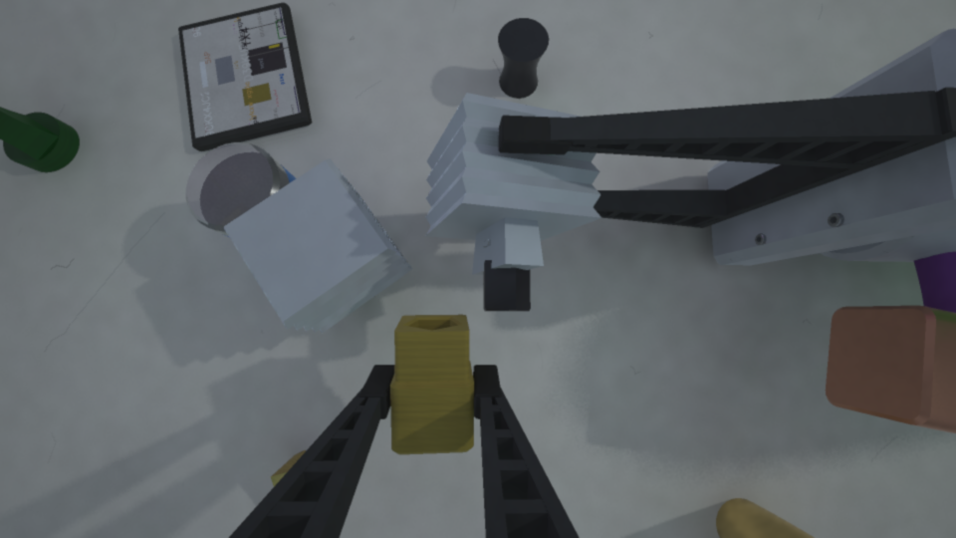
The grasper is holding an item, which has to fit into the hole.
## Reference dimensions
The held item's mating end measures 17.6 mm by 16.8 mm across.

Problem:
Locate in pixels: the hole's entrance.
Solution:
(433, 322)
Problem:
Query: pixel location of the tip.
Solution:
(505, 311)
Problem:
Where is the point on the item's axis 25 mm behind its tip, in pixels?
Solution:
(504, 242)
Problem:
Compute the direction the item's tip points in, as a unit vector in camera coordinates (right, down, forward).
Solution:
[0.00, 0.99, -0.13]
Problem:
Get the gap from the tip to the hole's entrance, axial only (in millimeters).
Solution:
2.0 mm
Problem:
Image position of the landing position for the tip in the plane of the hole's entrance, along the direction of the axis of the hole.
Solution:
(504, 316)
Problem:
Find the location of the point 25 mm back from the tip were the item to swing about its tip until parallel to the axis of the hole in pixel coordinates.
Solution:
(505, 241)
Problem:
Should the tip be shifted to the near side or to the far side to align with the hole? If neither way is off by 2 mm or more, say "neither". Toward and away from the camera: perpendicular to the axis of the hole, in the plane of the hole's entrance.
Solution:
Near side
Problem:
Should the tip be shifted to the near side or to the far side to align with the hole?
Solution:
Near side
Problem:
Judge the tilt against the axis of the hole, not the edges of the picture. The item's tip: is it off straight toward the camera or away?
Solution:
Toward, by 13°.
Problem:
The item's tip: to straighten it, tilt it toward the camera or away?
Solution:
Away, by 13°.
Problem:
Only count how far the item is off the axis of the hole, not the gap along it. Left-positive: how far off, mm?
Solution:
-24.9 mm
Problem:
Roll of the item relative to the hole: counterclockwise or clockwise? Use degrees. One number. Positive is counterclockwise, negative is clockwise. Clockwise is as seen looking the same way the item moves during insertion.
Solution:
+16
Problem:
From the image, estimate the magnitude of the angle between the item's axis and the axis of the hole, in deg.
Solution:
13°
